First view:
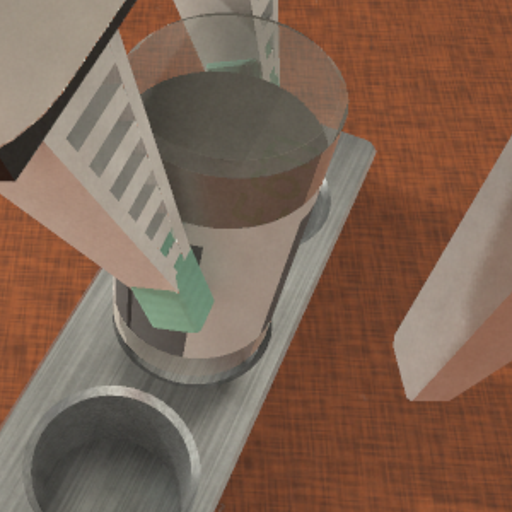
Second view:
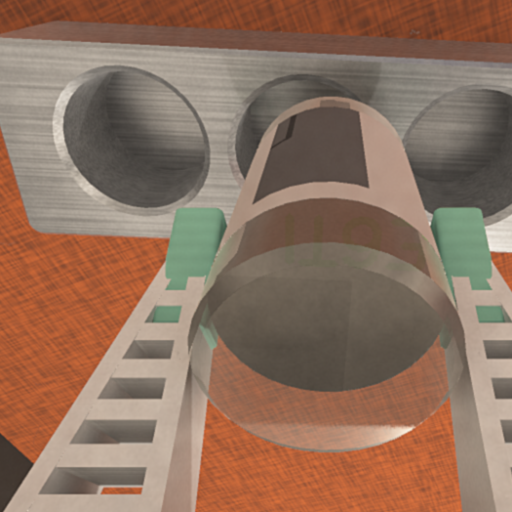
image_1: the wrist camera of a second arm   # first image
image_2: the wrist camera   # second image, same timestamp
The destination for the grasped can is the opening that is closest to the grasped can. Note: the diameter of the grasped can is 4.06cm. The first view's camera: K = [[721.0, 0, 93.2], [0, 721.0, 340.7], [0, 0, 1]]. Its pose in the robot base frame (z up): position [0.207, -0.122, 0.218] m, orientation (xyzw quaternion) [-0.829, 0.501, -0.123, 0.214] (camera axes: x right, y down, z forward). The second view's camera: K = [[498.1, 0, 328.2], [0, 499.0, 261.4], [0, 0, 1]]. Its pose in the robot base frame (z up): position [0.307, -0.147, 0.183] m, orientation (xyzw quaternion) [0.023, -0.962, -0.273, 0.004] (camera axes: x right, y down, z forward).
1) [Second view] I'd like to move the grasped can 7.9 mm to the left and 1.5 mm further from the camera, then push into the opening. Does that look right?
Yes. It's already straight, so go ahead.
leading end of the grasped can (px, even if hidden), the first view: (190, 310)
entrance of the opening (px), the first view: (192, 315)
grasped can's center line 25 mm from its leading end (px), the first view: (200, 253)
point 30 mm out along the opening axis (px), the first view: (205, 254)
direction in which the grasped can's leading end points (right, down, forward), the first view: [0.02, 0.49, 0.87]
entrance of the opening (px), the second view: (304, 154)
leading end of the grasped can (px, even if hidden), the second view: (331, 171)
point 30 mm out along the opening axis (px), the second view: (298, 196)
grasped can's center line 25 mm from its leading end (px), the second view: (330, 213)
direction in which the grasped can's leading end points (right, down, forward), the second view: [0.01, -0.54, 0.84]
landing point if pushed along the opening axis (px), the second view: (331, 151)
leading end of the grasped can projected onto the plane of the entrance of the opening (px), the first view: (184, 338)
